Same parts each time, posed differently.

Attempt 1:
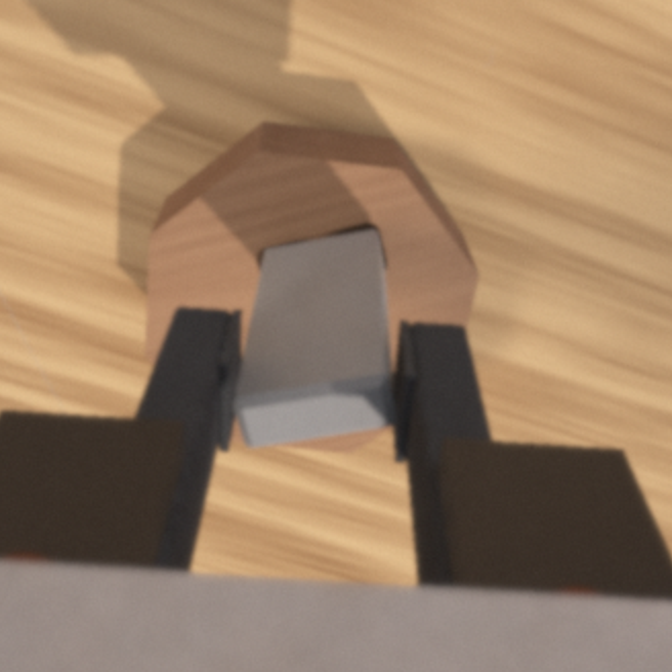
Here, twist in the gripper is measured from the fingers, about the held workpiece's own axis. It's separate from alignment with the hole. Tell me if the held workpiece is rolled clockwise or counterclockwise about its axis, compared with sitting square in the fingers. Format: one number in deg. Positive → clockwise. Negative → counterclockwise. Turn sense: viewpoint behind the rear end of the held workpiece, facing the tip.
-15
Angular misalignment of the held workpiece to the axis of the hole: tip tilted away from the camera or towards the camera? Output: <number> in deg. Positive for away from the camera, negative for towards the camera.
0
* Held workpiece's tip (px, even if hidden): (324, 257)
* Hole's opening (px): (322, 262)
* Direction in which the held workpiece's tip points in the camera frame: [0.02, -0.49, 0.87]
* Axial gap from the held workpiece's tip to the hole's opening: 2.2 mm

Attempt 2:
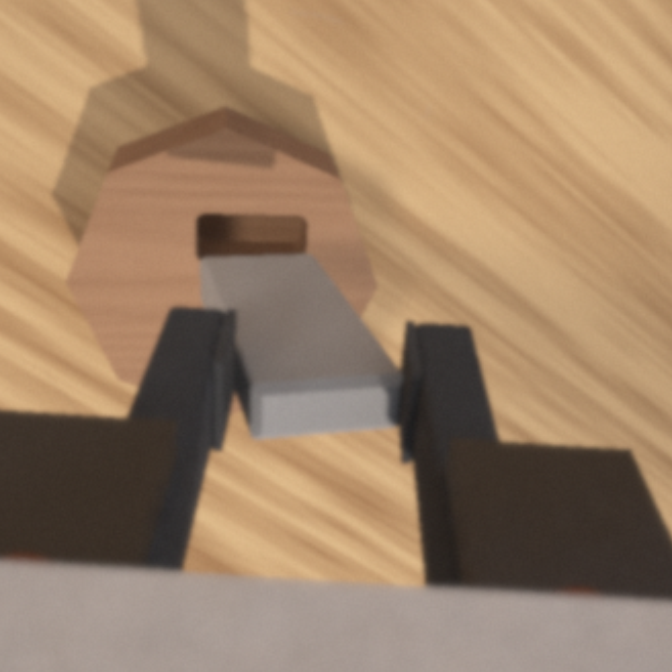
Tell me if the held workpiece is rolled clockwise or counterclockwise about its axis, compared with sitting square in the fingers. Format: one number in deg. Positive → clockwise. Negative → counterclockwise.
-1
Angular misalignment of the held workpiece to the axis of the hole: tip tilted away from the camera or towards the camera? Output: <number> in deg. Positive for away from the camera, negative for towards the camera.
2
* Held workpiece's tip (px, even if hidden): (256, 275)
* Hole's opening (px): (251, 239)
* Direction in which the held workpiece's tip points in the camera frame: [-0.26, -0.41, 0.87]
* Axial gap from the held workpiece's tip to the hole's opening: 25.9 mm

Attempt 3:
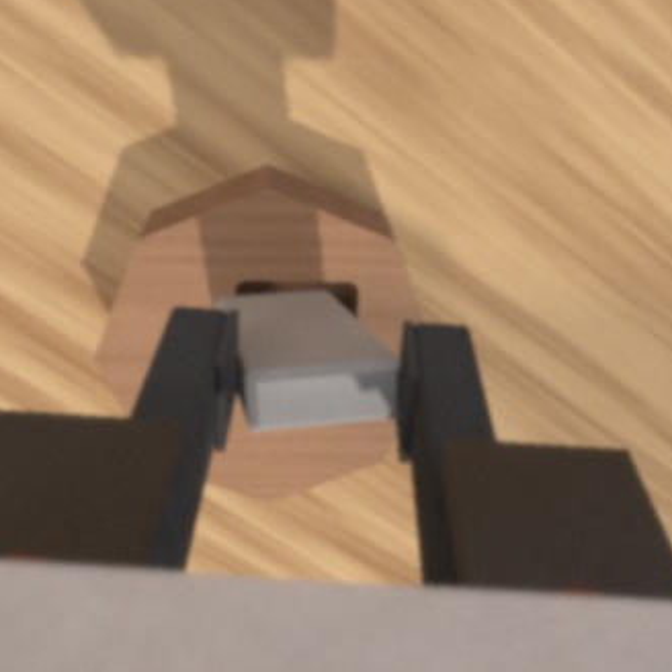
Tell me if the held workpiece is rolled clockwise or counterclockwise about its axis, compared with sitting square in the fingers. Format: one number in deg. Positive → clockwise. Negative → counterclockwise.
-6
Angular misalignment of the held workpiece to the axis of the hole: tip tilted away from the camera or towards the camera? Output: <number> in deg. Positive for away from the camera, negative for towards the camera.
9
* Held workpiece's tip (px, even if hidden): (273, 314)
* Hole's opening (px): (296, 308)
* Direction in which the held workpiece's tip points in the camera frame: [-0.19, -0.25, 0.95]
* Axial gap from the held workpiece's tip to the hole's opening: 3.7 mm
